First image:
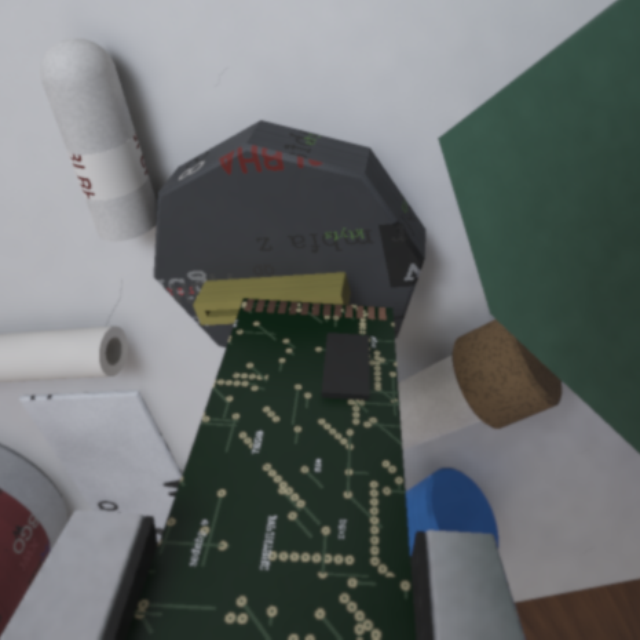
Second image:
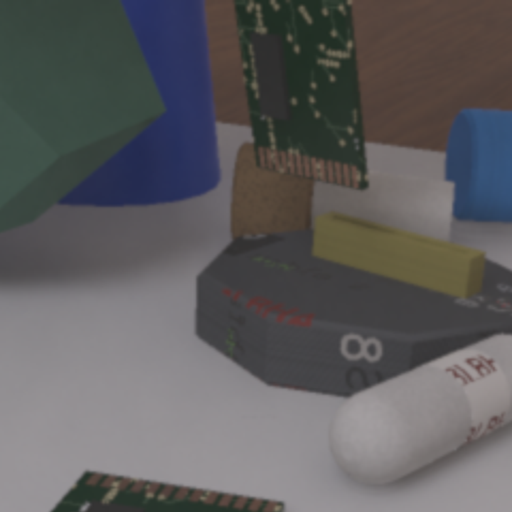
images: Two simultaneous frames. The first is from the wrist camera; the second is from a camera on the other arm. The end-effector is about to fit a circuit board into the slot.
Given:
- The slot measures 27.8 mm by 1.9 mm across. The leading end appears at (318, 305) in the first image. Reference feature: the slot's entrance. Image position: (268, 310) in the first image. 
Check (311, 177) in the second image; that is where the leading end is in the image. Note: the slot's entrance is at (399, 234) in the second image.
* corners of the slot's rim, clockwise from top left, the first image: (204, 310), (333, 303), (334, 310), (207, 317)
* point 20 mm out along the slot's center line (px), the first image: (240, 391)
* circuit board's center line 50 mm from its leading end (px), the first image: (280, 588)
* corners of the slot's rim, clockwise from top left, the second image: (330, 217), (336, 215), (470, 251), (465, 253)
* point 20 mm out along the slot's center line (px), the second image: (410, 118)
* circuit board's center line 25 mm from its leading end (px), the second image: (293, 27)
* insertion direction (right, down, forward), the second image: [-0.10, 0.89, 0.45]
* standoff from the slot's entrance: 8.2 mm
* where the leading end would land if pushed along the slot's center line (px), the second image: (307, 224)
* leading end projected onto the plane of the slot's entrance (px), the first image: (325, 276)

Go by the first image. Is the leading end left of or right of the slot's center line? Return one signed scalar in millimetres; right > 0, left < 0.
+8.9

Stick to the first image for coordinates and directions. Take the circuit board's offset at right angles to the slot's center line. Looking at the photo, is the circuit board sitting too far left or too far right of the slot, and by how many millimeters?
Too far right, 8.9 mm

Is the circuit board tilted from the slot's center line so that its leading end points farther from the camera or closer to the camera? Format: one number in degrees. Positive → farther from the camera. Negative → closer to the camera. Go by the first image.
+10.4

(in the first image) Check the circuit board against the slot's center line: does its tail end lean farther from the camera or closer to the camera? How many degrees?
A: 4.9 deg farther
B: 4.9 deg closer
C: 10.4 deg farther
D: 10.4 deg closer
D

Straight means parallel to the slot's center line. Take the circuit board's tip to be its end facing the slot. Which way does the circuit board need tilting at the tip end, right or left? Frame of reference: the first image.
Right

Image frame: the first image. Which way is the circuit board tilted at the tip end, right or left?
Left

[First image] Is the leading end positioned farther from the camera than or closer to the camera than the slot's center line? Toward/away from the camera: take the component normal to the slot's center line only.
closer

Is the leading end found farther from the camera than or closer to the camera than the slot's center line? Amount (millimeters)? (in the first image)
closer, 13.3 mm

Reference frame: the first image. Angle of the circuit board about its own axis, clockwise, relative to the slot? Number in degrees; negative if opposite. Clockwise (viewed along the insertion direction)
+13.7
